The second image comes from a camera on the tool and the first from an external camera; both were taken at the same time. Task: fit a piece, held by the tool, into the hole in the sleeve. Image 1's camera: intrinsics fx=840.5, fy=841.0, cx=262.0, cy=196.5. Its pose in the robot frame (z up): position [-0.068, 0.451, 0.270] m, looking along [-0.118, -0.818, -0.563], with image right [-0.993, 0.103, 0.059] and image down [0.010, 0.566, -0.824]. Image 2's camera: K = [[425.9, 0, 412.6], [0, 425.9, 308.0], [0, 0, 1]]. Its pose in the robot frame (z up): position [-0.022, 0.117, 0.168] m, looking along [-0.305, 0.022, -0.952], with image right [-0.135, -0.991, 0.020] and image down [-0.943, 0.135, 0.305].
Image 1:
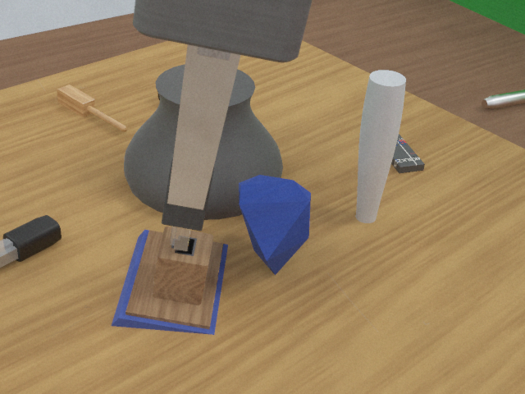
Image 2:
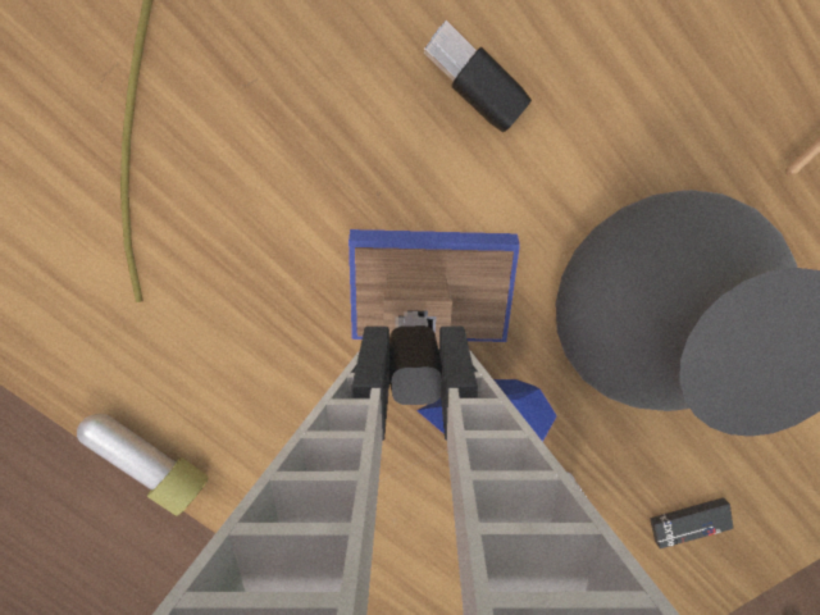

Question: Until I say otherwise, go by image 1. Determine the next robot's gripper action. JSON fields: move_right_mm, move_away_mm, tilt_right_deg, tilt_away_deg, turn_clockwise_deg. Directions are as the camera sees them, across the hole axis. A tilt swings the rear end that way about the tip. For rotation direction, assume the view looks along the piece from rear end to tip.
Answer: {"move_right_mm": 2.3, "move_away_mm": 2.3, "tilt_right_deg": 2, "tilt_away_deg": -2, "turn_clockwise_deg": 2}
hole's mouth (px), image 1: (186, 245)
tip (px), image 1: (181, 243)
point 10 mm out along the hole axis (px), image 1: (188, 229)
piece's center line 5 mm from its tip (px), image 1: (182, 235)
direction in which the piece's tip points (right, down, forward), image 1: [-0.15, 0.83, 0.54]
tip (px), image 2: (410, 324)
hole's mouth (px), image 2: (417, 326)
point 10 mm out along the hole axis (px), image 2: (417, 339)
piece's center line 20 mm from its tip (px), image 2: (413, 350)
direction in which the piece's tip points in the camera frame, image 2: [-0.05, -0.39, 0.92]
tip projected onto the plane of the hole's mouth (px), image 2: (410, 321)
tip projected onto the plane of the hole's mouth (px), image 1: (180, 247)
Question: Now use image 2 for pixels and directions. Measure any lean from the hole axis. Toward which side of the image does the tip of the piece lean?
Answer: Left
